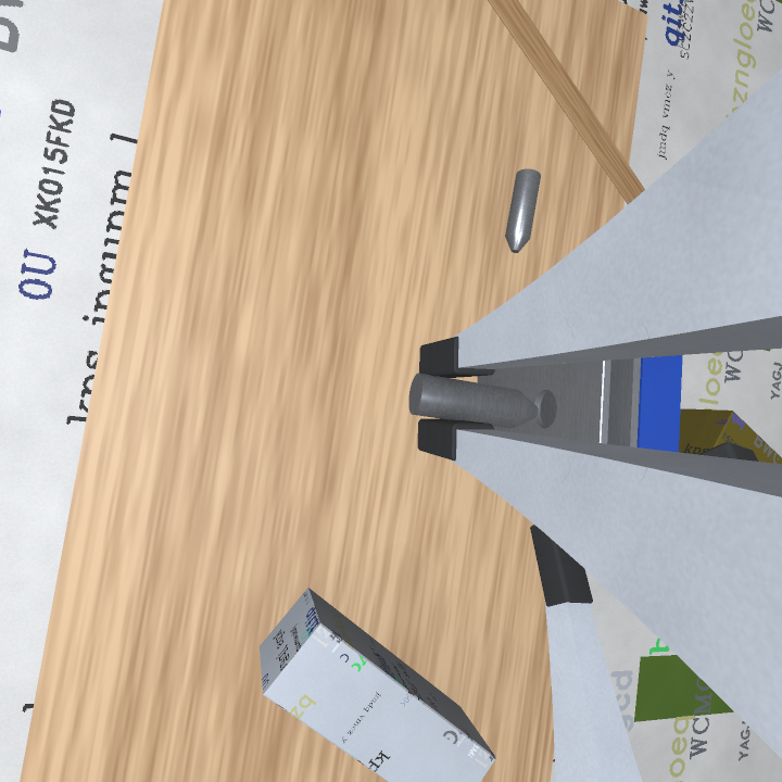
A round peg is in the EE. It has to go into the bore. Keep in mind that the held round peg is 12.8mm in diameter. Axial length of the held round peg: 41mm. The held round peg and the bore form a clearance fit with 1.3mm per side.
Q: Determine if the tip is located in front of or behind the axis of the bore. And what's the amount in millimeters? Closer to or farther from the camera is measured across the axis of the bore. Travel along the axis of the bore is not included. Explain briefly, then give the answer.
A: Tip at (534, 411), bore at (544, 408)
Gap along the axis ≈ 23.7 mm
Pushed straight in, it lands at (594, 415)
Its miss has a component of 49.3 px toward the viewer
Scale that way ≈ 1.73 px/mm
Offset = 49.3 / 1.73 = 28.5 mm
Answer: 28.5 mm in front
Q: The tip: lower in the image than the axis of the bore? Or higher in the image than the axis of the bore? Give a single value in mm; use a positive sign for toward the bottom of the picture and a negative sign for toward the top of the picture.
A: 1.3
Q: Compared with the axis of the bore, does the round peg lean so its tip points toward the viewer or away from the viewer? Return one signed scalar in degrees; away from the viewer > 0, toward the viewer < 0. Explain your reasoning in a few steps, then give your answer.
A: If it were straight, the round peg would be seen about 56° from end-on
It's seen about 59° from end-on
Its tail end leans 59 - 56 = 3° away from the viewer, so its tip points toward the viewer
Answer: -3
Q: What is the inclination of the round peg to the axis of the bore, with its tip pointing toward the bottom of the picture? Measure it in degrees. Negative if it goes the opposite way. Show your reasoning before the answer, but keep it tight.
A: Tip at (534, 411)
30 mm back along its center line: (449, 399)
If it were straight, that would be at (450, 407)
The difference has a component of 8.2 px toward the top of the picture
At about 3.24 px/mm, that's 8.2 / 3.24 = 2.5 mm
Its tail end leans asin(2.5 / 30) = 5° that way, so its tip points toward the bottom of the picture
Answer: 5
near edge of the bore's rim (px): (556, 409)
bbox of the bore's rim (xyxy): [533, 389, 556, 428]
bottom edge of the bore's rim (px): (544, 428)
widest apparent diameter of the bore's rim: 38 px
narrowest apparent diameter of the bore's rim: 23 px
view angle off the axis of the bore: 55 deg
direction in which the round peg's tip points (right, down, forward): [0.95, 0.14, 0.27]
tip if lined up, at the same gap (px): (491, 405)
